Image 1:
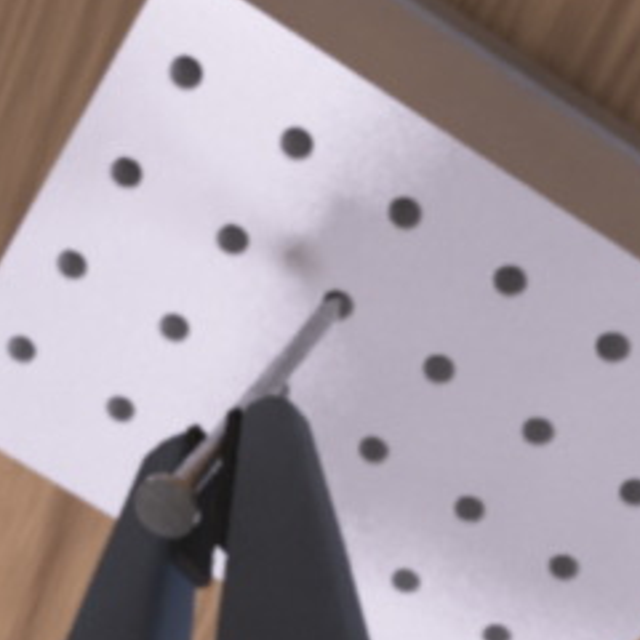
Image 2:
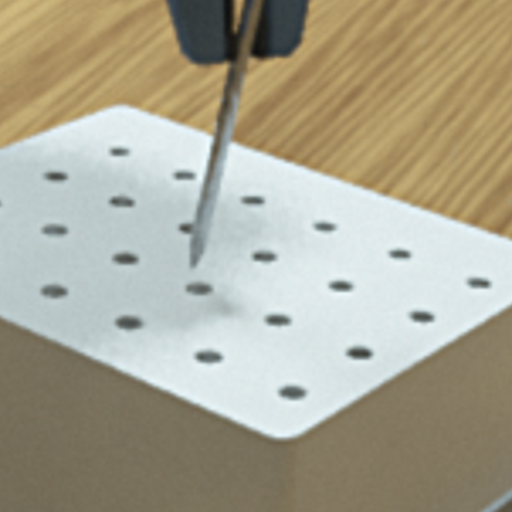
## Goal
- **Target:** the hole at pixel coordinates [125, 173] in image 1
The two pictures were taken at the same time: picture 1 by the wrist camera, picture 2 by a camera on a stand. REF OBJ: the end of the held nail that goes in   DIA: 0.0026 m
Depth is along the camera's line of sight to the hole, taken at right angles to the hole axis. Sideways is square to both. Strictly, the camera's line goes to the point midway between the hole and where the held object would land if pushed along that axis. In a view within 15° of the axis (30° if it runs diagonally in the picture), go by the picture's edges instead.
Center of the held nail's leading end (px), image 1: (338, 300)
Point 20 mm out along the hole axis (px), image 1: (73, 245)
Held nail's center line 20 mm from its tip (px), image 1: (278, 372)
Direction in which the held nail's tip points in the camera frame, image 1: [0.33, -0.39, 0.86]
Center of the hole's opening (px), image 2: (360, 352)
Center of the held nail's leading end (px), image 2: (192, 269)
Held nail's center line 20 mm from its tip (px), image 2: (220, 145)
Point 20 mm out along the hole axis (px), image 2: (368, 215)
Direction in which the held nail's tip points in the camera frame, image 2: [-0.24, 0.92, 0.31]
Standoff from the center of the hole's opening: 4.0 mm
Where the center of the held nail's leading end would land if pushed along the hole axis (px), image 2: (191, 296)
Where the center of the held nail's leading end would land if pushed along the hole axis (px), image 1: (343, 284)
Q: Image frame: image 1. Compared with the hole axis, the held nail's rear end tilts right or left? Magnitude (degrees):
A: 11° left
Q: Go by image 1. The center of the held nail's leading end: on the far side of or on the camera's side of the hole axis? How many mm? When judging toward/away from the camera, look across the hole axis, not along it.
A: 0.4 mm to the far side
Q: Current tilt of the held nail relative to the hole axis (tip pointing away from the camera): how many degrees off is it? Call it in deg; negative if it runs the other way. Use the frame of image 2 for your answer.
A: +5
